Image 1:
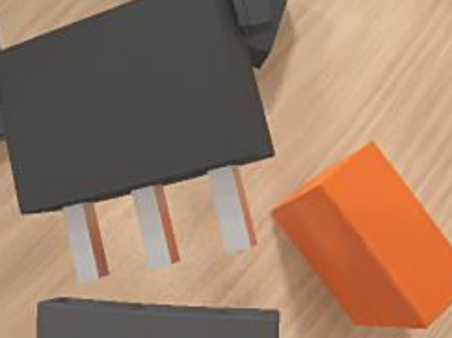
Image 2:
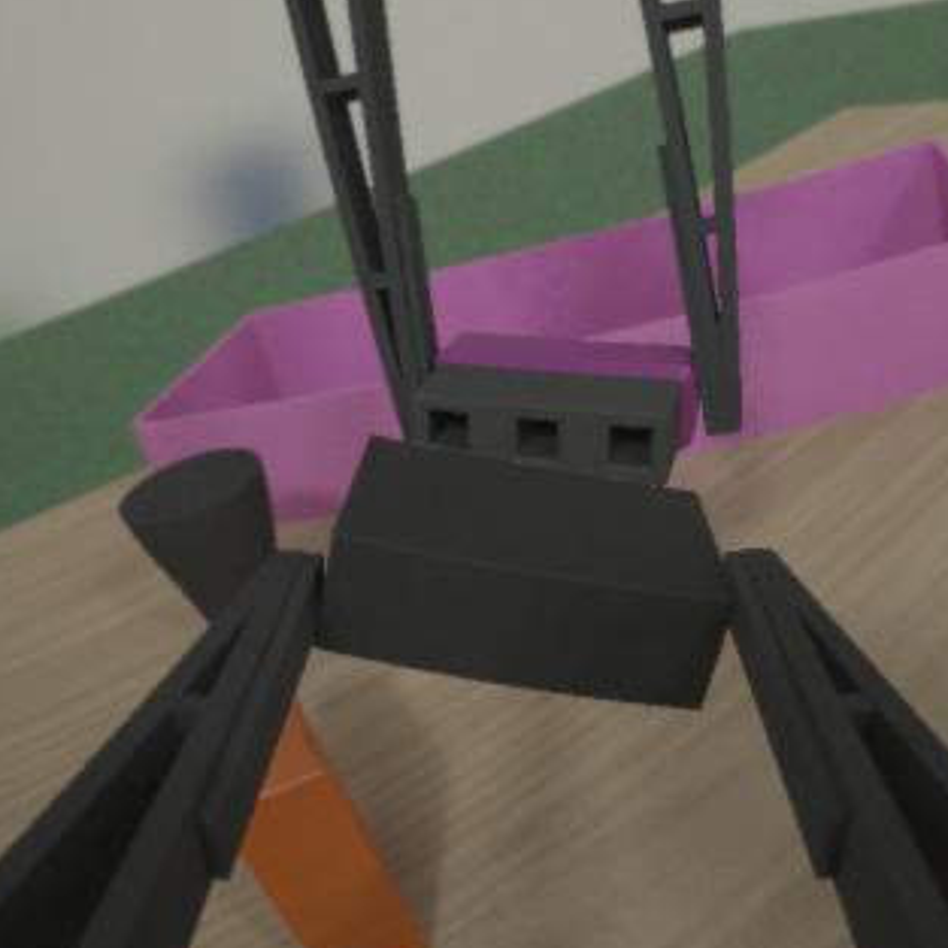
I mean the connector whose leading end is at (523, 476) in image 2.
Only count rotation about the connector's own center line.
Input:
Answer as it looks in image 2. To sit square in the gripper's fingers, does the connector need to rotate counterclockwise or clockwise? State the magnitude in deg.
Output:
counterclockwise, 11°
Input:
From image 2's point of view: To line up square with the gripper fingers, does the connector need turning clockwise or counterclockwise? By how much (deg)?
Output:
counterclockwise, 11°
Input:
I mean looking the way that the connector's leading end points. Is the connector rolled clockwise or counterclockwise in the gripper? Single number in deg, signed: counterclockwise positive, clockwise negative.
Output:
-11
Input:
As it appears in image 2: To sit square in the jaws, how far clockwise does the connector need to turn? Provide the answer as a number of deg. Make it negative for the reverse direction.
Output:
-11
